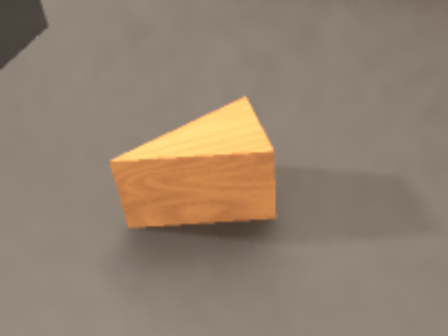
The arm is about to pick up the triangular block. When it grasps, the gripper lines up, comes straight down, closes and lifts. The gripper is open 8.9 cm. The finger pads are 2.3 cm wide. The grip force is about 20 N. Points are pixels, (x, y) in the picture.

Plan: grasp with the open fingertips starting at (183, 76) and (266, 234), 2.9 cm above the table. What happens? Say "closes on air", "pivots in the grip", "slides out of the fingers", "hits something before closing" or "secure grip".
secure grip
